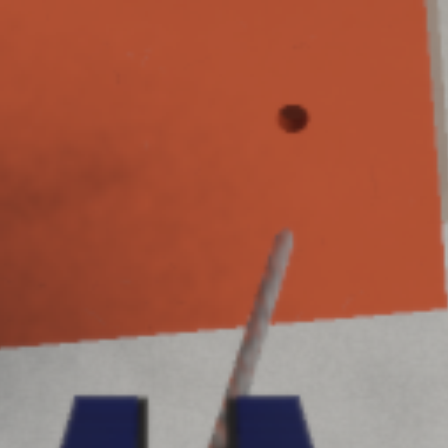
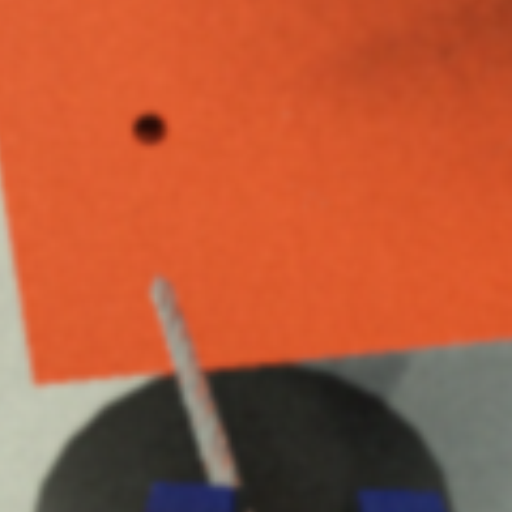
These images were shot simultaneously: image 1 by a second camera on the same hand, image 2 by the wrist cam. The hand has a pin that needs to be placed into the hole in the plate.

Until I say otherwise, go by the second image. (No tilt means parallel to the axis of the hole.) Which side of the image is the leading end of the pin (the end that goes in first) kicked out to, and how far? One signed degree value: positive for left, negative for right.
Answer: 7.3°
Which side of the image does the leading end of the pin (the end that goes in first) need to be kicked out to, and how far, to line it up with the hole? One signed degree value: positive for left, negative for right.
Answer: -7.3°
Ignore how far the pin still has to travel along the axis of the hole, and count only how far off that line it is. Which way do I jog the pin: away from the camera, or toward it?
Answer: toward
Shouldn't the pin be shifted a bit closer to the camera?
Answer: Yes
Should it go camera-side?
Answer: Yes.
